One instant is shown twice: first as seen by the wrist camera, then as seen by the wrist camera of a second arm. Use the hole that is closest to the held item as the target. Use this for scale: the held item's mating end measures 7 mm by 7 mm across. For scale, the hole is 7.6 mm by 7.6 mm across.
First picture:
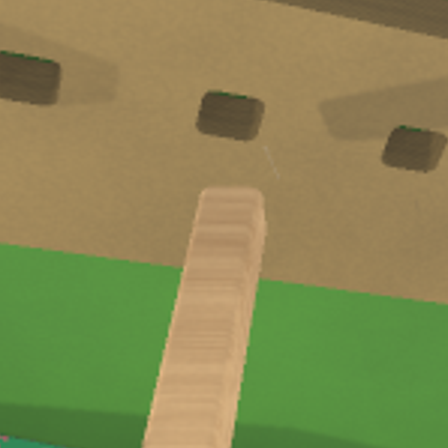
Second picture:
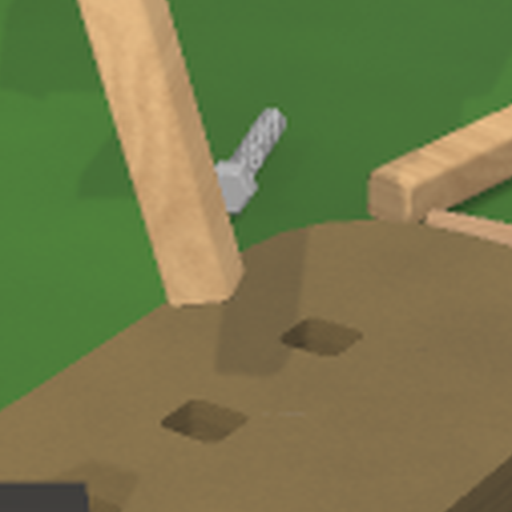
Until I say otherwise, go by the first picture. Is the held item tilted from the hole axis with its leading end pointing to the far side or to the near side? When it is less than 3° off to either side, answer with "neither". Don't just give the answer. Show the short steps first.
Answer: If it were straight, the held item would be seen about 48° from end-on
It's seen about 34° from end-on
Its tail end leans 48 - 34 = 14° to the near side, so its leading end points to the far side
So: Far side

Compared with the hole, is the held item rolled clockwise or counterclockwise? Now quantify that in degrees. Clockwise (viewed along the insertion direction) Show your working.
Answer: Across its leading end, its midline runs from (207, 210) to (260, 210)
Matched to the hole, that would run from (208, 203) to (260, 217)
So it's rolled about 18° counterclockwise
So: 18° counterclockwise
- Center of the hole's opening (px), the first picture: (230, 116)
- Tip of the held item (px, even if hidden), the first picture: (234, 210)
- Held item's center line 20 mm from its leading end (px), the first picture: (214, 313)
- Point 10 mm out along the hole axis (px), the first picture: (231, 176)
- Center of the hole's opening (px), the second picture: (204, 420)
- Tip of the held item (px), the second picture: (207, 289)
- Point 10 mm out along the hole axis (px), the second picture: (206, 338)
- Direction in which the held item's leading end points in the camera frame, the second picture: [0.27, 0.84, 0.47]
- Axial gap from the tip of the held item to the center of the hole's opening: 15.6 mm
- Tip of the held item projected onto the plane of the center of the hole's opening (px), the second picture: (204, 419)
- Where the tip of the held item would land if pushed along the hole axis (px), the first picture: (232, 115)

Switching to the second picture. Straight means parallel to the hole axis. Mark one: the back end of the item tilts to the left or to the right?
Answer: left

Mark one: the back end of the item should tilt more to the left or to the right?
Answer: right
